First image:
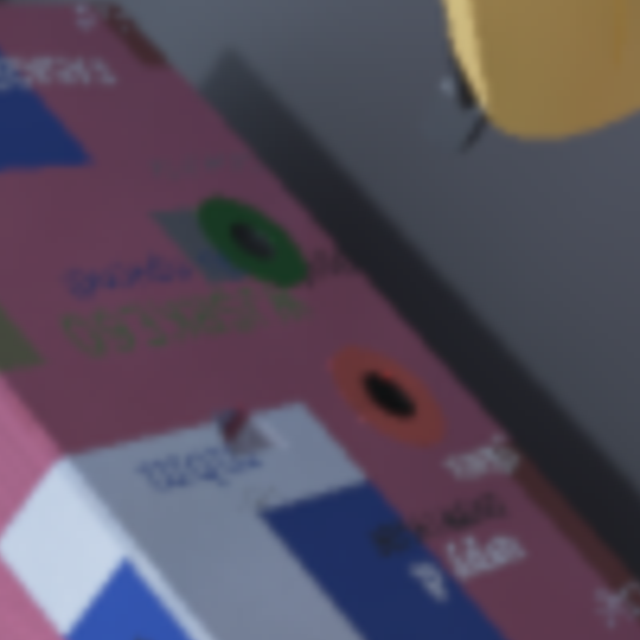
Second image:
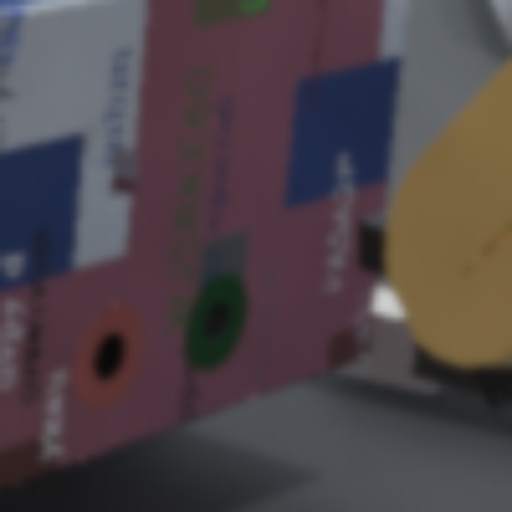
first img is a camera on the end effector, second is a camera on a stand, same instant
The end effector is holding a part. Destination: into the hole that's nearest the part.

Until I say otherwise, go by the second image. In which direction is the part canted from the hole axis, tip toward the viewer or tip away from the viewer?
Toward

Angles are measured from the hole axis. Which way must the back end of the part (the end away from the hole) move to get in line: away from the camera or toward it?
Toward it

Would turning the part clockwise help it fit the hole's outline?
Yes.

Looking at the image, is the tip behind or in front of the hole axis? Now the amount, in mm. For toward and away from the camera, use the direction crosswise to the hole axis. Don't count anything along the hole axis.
0.4 mm behind

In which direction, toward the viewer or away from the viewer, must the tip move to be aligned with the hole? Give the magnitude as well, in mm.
0.4 mm toward

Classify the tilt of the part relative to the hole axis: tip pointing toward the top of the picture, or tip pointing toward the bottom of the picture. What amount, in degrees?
2 degrees up

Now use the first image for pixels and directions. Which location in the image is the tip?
(443, 139)

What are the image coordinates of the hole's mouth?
(244, 430)

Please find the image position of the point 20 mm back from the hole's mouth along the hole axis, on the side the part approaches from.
(408, 213)

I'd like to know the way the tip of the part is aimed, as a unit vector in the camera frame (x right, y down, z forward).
[-0.51, 0.84, 0.19]

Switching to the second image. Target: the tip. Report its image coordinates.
(366, 235)

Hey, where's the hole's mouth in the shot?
(124, 174)

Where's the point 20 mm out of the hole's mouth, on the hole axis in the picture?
(306, 230)

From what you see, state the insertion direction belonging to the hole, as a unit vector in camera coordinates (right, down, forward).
[-0.90, -0.28, 0.34]

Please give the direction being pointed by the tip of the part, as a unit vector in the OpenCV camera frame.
[-0.93, -0.32, 0.19]

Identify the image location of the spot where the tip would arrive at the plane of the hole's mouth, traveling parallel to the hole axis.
(130, 163)

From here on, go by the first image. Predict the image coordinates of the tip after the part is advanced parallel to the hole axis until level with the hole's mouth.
(228, 424)

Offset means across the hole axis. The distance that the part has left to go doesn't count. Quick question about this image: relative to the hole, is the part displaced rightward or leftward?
It's displaced leftward.

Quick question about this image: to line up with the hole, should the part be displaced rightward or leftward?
It should be displaced rightward.
